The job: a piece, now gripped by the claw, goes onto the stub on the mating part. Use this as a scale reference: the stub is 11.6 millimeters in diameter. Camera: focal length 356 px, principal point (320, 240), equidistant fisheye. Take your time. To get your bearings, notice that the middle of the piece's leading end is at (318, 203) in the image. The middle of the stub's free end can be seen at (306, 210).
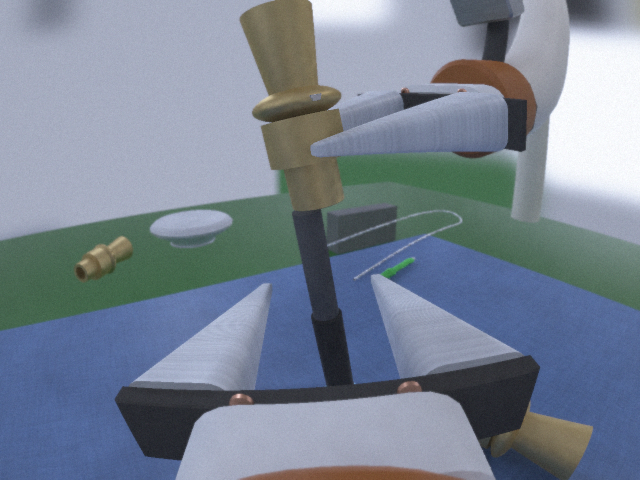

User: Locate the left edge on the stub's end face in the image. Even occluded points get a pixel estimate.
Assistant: (291, 213)
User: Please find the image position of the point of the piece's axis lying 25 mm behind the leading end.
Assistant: (303, 135)
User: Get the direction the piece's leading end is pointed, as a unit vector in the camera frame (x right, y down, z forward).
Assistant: [0.21, 0.92, 0.32]
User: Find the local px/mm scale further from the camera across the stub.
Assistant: 0.8
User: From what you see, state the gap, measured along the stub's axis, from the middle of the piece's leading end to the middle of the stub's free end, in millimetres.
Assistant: 4.6
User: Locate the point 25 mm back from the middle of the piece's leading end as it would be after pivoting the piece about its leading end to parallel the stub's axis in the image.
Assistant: (306, 135)
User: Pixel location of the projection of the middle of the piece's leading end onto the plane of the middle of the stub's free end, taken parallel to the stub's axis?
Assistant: (320, 214)
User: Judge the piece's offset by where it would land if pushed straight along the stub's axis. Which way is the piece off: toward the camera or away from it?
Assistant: Toward the camera, 8.4 mm.
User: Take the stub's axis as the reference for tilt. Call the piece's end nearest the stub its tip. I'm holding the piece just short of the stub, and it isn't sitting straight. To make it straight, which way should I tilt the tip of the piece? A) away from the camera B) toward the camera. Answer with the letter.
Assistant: A
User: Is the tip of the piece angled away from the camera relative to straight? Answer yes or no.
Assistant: no
